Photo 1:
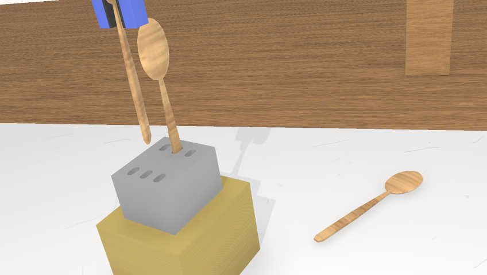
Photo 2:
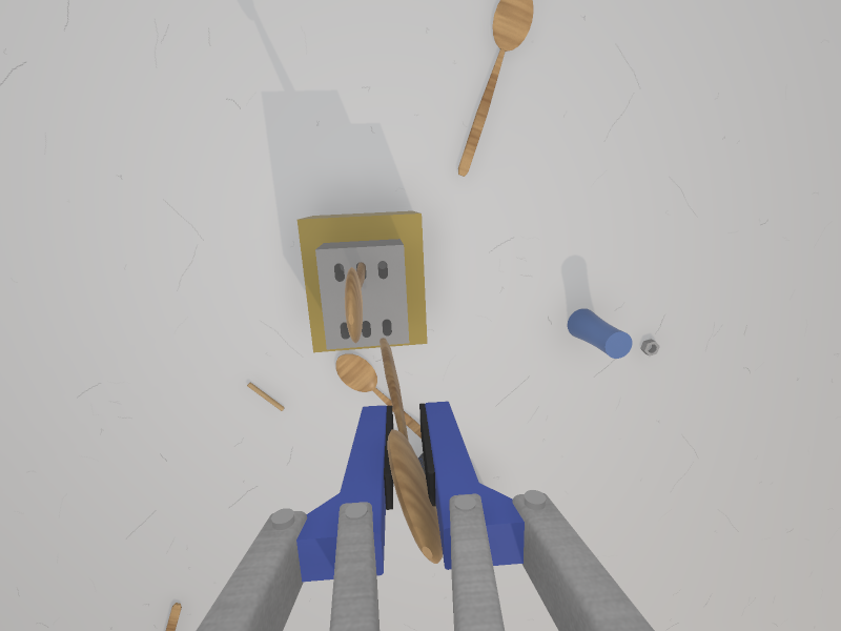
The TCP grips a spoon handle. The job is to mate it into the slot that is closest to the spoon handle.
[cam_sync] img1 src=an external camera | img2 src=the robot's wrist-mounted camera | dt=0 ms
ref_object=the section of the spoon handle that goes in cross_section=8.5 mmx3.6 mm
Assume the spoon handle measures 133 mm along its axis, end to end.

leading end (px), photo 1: (148, 142)
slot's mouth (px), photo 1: (159, 178)
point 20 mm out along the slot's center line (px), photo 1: (152, 152)
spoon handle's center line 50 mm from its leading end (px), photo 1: (131, 71)
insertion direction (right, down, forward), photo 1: [0.14, 0.87, 0.48]
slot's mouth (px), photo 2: (387, 327)
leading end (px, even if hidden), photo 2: (384, 342)
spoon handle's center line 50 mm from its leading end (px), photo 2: (393, 384)
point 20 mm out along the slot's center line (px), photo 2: (387, 338)
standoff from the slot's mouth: 27 mm
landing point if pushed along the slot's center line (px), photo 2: (383, 327)
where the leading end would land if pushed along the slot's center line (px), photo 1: (157, 177)

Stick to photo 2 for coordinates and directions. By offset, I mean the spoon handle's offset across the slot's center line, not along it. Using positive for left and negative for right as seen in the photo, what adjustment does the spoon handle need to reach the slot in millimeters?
-2 mm

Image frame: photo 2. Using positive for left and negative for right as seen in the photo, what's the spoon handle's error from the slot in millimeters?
+2 mm

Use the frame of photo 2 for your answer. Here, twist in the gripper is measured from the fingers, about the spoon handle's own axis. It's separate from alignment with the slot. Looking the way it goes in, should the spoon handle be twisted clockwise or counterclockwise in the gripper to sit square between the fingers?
It should be twisted clockwise in the gripper.

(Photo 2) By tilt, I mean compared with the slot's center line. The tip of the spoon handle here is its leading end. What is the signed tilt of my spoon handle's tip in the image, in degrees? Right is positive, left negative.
-3°

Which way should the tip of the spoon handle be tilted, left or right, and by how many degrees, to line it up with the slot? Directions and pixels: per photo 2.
Right, 3 degrees

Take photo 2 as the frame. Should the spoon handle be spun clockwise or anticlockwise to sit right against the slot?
clockwise

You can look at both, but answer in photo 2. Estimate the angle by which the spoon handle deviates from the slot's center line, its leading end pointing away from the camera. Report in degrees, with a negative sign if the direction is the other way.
-1

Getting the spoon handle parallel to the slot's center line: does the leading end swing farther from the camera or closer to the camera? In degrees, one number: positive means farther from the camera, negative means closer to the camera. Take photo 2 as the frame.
+1

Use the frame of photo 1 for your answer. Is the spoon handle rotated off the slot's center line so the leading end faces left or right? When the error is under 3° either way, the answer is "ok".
ok
